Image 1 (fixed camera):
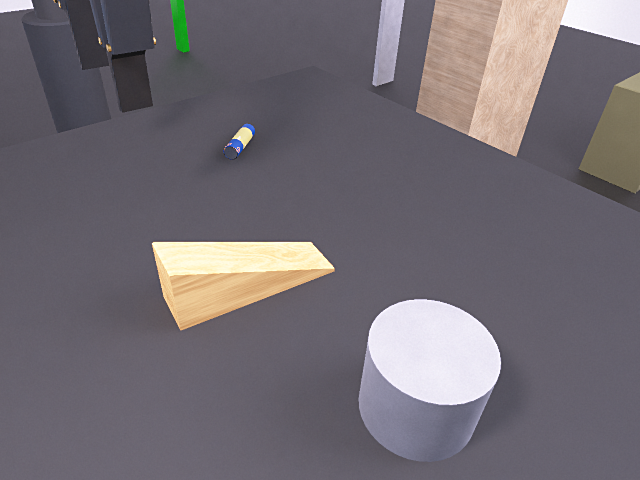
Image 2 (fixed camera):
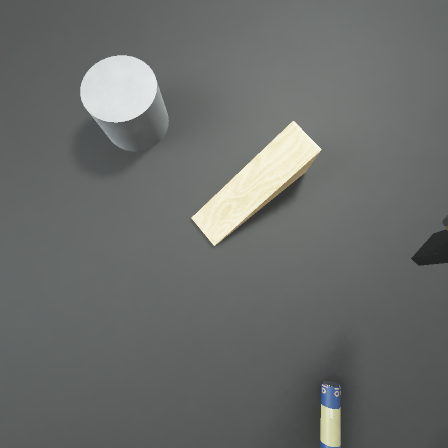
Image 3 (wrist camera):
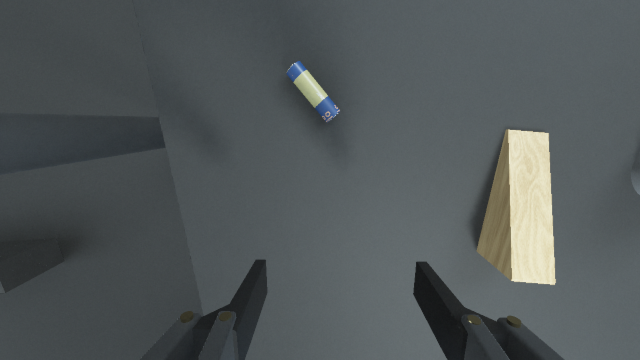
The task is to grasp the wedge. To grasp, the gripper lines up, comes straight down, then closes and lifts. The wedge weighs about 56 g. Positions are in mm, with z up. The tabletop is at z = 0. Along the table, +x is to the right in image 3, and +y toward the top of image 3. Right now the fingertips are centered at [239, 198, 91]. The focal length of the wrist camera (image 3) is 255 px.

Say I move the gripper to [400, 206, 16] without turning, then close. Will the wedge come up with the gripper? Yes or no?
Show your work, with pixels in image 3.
Open fingertips: [473, 217] and [575, 218]
Their height above the table: 16 mm
Way in: clear.
The fingers overlap it by 20 mm from their tips.
Width at the pads: 33 mm
Once gripped, the pads press on it head-on.
Weight: about 56 g
Center of mass: [517, 219], 1 mm horizontally from the middle of where it's gripped
The pads can hold that.
Answer: Yes

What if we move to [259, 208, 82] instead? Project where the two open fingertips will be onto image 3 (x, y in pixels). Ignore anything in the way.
[302, 253] and [444, 255]

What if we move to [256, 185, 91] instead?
[295, 296] and [441, 298]

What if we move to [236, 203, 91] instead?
[260, 269] and [409, 271]

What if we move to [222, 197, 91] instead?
[236, 278] and [383, 279]

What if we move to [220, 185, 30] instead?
[260, 246] and [364, 247]

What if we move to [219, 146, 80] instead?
[242, 336] and [370, 338]

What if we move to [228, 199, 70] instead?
[255, 256] and [385, 257]

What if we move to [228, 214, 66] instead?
[257, 231] and [386, 232]
